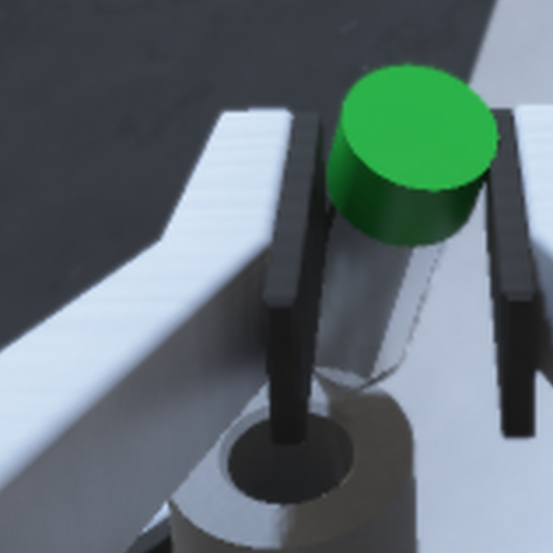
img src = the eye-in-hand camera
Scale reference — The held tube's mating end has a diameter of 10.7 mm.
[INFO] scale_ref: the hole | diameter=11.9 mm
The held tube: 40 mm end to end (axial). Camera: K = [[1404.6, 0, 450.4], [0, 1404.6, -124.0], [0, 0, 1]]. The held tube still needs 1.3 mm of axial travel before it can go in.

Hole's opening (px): (290, 449)
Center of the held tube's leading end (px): (335, 388)
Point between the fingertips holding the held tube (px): (405, 171)
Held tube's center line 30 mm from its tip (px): (396, 199)
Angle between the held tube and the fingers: 70.2°
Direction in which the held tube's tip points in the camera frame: [-0.22, 0.76, 0.61]
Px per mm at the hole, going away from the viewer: 7.7
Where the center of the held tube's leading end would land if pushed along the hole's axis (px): (336, 399)
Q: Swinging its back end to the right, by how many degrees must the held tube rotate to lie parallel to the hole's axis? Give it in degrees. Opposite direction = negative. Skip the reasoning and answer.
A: -11.0
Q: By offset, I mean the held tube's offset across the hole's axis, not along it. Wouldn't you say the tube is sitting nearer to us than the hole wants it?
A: No
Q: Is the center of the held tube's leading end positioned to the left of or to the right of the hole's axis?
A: Right
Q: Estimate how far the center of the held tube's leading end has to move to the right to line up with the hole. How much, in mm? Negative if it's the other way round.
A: -4.6
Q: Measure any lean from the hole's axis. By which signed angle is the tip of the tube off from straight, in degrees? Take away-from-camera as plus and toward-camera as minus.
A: +20.3°
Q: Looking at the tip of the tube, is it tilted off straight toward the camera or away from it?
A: Away
